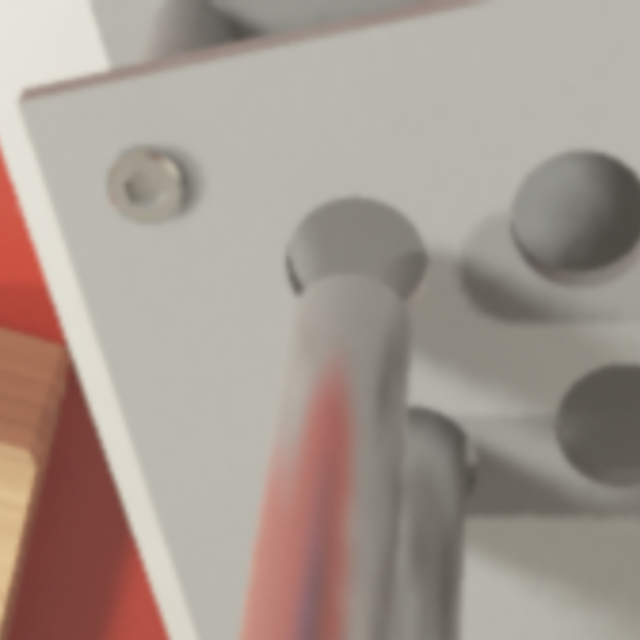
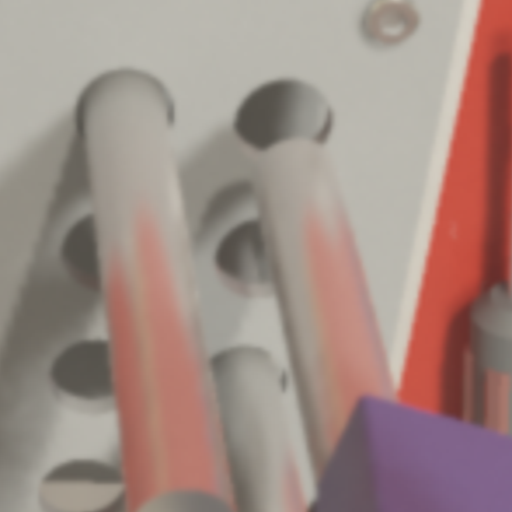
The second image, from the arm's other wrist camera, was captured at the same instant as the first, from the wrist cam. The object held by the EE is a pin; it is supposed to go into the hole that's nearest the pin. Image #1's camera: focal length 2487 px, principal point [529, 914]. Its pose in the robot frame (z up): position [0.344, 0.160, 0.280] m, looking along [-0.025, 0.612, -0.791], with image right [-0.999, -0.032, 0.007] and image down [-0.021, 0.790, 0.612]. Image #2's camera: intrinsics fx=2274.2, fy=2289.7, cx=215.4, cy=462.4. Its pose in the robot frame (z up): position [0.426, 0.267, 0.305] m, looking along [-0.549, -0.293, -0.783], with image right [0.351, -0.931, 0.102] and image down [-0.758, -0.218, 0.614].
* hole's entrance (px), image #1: [357, 265]
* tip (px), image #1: [350, 332]
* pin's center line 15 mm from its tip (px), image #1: [335, 469]
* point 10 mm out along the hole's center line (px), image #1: [348, 344]
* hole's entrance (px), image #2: [283, 123]
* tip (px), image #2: [294, 176]
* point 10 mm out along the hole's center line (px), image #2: [299, 190]
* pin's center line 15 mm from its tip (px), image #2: [320, 287]
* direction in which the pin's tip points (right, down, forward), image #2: [-0.10, -0.61, 0.78]
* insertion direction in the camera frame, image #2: [-0.10, -0.61, 0.78]
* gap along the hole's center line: 0.82 cm
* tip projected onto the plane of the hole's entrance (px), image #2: [281, 122]
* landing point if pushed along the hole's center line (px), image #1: [357, 268]

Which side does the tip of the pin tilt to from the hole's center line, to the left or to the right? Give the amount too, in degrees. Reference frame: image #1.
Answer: 0°
